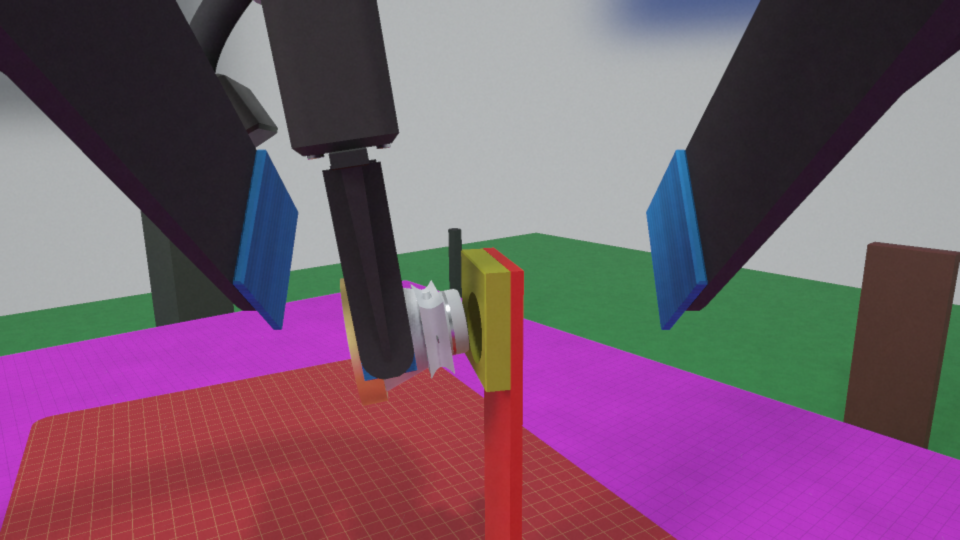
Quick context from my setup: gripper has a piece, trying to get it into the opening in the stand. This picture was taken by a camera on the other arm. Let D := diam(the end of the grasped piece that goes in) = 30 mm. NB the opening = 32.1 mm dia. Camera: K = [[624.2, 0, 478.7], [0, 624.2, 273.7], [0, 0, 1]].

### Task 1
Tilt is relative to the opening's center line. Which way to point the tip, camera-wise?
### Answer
Away from the camera.

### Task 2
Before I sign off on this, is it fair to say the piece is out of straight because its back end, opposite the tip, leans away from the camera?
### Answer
Yes

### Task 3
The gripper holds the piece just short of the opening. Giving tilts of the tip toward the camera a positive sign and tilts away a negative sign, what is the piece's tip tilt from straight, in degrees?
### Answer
+4°

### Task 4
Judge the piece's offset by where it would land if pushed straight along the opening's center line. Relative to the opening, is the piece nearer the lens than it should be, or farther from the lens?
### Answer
Farther

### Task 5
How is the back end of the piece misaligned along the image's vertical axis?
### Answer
Tilted down

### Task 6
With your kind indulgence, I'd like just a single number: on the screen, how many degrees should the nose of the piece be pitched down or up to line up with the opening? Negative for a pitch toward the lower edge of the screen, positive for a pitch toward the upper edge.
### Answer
-7°

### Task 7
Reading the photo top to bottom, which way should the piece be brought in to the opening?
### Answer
Toward the bottom

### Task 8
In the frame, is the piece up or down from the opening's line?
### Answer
It's up from the line in the frame.

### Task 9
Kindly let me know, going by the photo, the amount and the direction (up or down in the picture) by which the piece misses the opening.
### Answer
Up, 4 mm
